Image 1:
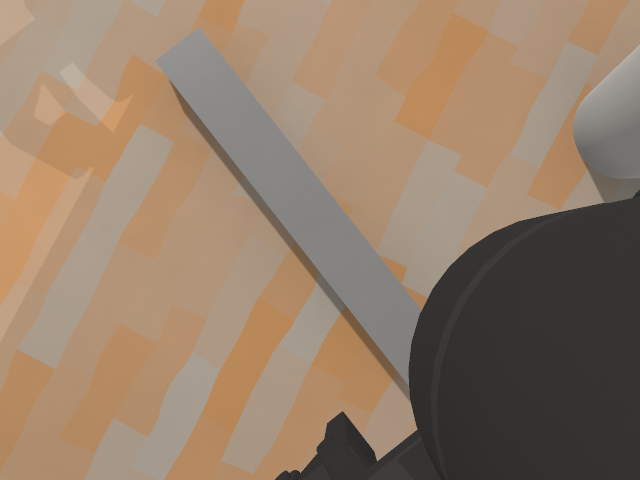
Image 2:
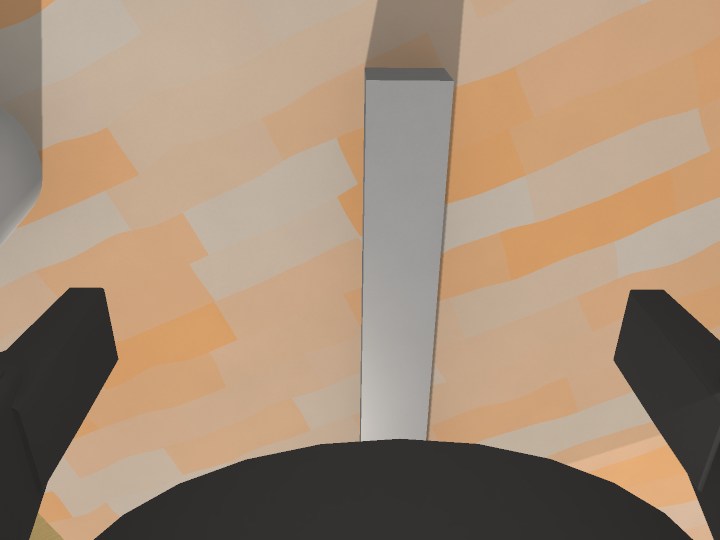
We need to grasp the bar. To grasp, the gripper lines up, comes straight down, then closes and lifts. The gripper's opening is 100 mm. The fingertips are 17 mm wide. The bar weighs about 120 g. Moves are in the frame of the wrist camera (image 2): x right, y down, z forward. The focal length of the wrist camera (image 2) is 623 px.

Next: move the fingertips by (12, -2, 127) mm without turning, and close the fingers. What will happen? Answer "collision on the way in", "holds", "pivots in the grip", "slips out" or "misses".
holds
